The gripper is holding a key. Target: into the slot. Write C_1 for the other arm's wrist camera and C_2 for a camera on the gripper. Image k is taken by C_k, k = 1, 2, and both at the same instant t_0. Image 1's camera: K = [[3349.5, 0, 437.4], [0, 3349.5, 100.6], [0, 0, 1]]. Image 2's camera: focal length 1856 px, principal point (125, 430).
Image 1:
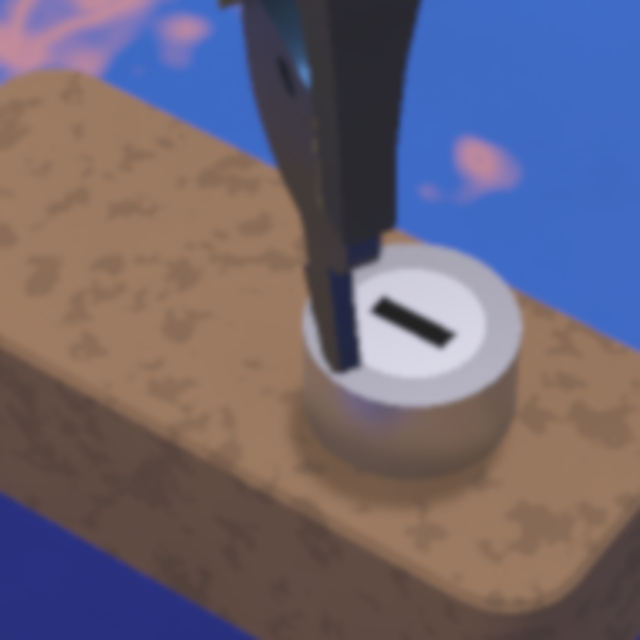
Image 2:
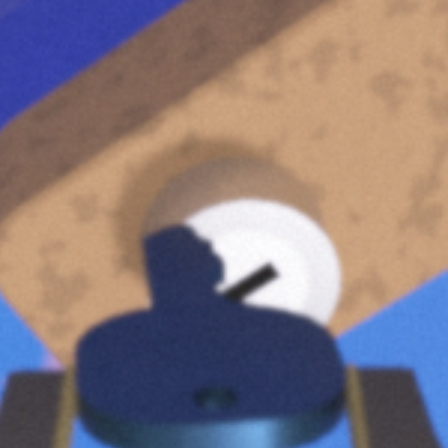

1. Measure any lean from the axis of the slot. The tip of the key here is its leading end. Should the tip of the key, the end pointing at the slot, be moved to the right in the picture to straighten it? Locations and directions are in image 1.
No
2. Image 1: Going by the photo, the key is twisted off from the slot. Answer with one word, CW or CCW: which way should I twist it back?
CCW
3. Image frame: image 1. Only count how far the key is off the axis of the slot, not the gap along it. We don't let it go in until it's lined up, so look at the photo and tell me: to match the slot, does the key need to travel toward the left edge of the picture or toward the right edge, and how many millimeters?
Toward the right edge, 7.1 mm
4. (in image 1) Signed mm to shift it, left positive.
-7.1 mm
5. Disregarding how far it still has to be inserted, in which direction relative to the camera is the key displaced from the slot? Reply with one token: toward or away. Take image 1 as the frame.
toward
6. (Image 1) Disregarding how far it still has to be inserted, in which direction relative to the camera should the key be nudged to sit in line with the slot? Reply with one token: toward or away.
away
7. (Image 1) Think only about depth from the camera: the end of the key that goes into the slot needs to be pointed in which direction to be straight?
Toward the camera
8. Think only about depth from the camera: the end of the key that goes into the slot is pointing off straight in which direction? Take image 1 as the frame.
Away from the camera
